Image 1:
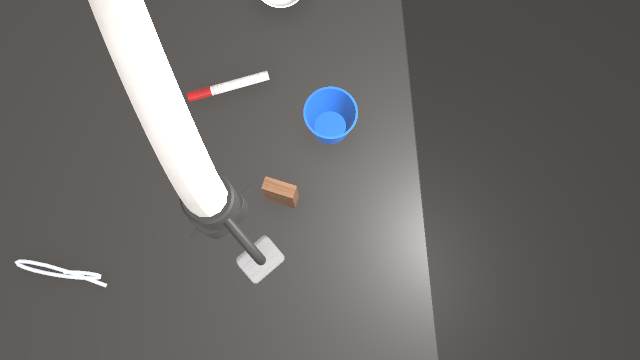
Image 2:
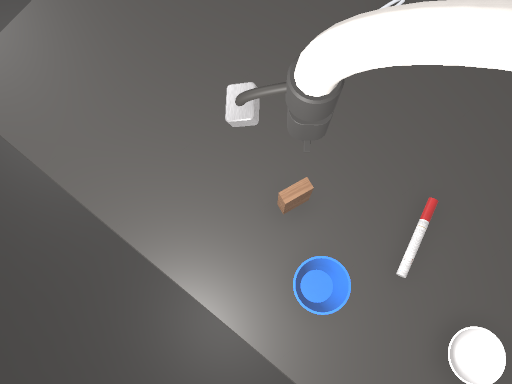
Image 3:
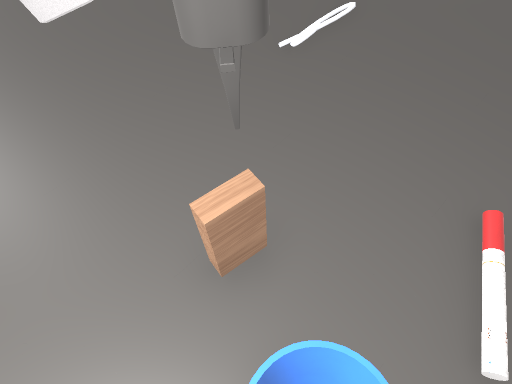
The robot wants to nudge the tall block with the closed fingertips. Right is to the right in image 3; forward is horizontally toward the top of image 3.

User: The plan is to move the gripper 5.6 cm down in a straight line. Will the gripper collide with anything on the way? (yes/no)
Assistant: no
